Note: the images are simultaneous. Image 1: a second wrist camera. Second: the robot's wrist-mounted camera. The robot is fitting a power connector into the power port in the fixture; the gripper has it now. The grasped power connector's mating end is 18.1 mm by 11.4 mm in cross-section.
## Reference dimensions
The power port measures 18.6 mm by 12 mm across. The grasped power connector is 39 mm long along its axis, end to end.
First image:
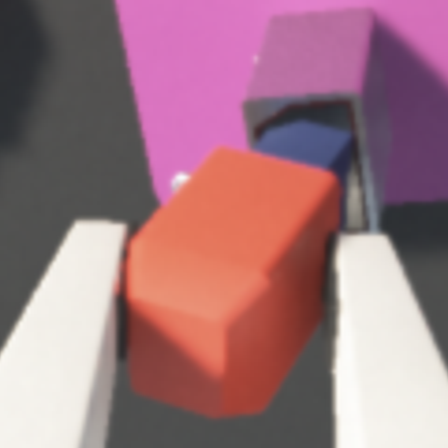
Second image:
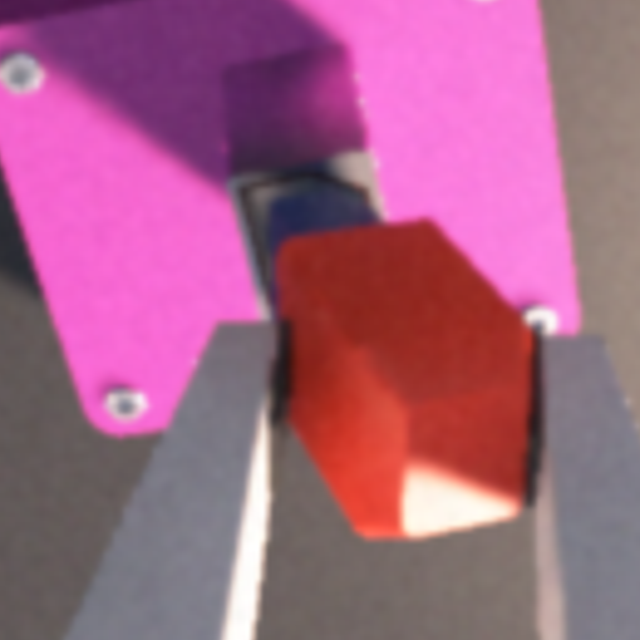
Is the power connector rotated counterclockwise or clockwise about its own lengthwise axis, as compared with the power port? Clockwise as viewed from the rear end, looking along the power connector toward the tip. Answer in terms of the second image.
Clockwise

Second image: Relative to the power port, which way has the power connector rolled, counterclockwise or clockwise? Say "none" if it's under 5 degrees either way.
Clockwise

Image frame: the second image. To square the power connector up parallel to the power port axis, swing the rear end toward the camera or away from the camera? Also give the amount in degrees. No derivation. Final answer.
Away, 2 degrees

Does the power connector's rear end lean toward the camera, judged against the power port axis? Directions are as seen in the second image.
Yes

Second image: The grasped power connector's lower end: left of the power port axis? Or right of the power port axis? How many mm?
0 mm

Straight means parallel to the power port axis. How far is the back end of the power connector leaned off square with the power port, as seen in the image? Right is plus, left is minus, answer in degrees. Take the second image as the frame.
16°

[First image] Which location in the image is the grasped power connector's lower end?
(307, 181)

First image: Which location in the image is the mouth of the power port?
(310, 170)

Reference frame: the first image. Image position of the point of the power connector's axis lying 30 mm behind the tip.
(210, 311)

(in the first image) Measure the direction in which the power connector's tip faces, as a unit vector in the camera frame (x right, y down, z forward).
[0.41, -0.50, 0.76]

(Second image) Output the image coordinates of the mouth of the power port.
(318, 254)

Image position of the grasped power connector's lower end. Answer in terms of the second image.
(321, 268)

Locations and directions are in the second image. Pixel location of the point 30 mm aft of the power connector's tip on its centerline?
(427, 409)

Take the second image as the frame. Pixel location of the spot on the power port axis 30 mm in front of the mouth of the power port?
(338, 418)

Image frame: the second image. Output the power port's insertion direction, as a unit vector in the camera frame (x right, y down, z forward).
[-0.08, -0.57, 0.82]

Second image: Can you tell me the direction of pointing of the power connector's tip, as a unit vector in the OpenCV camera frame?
[-0.34, -0.49, 0.80]

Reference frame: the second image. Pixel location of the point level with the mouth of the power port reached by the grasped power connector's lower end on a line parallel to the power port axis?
(319, 254)

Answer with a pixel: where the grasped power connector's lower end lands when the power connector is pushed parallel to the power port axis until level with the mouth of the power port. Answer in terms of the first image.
(310, 170)

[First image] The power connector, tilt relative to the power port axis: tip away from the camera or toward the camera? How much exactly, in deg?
Toward, 6 degrees
